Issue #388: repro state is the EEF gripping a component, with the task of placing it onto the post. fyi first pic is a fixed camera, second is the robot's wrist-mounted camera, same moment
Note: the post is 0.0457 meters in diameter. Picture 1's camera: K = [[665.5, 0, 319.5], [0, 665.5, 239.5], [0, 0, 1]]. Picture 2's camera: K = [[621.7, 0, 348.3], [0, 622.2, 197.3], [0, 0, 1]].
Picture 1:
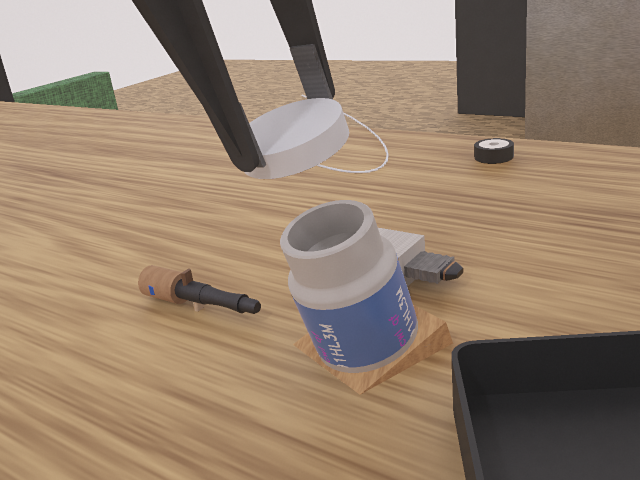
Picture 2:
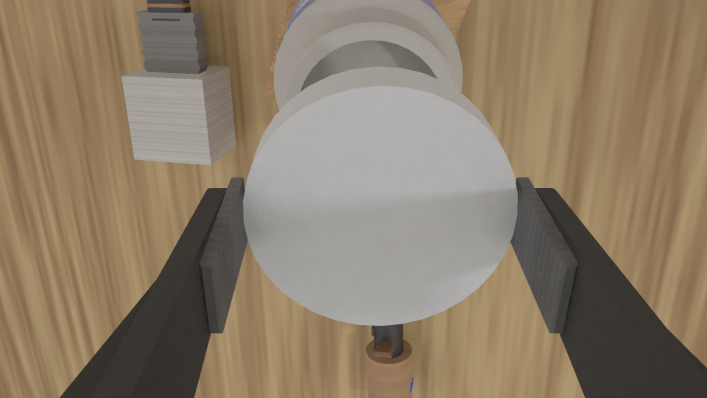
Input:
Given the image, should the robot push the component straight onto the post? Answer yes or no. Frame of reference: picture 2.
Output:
Yes. It's lined up and straight, so slide it straight on.
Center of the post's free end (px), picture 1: [325, 226]
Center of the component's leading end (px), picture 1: [295, 148]
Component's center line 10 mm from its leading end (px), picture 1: [287, 128]
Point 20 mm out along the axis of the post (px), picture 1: [311, 190]
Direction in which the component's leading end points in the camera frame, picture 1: [0.31, 0.79, 0.52]
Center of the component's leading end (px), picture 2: [377, 189]
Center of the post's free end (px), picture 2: [370, 113]
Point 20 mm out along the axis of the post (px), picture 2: [373, 144]
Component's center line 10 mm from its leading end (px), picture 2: [379, 214]
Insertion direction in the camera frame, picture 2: [0.00, -0.47, 0.88]
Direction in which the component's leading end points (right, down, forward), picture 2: [0.00, -0.47, 0.88]
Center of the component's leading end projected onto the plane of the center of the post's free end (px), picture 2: [370, 113]
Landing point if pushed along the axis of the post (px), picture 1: [325, 226]
